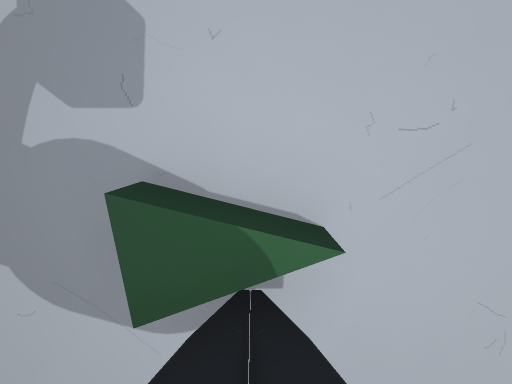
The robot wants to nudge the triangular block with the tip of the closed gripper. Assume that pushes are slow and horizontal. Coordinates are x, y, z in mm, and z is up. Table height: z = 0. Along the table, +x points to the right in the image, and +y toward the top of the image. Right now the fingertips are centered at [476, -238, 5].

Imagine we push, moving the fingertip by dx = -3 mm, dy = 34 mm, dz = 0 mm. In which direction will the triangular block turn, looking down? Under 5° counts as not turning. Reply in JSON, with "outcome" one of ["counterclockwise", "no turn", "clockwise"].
{"outcome": "counterclockwise"}

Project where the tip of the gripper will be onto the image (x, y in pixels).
[244, 231]

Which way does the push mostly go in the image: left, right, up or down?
up

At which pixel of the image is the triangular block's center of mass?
[203, 245]

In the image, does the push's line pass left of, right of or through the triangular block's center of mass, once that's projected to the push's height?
Right of it
